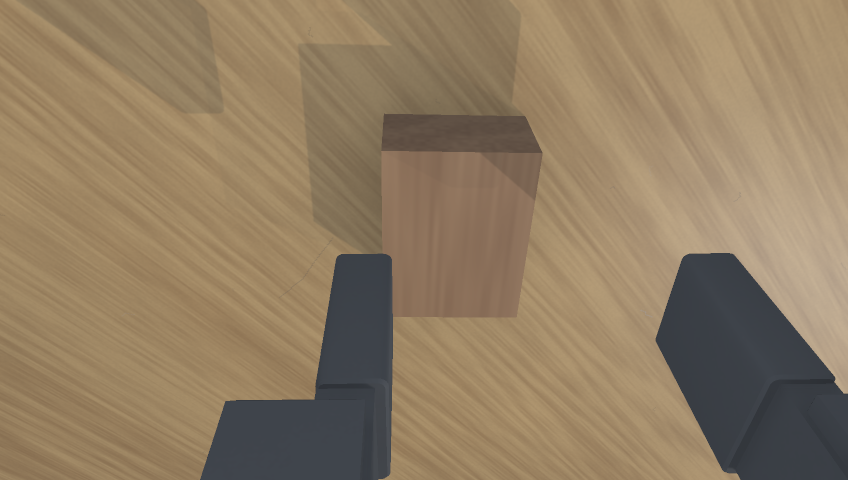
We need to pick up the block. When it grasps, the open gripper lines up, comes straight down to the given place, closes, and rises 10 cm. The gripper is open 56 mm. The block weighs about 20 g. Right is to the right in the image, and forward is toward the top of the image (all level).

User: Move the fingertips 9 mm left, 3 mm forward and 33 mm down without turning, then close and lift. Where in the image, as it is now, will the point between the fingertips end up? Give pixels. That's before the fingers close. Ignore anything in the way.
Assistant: (469, 205)

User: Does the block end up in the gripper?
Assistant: Yes
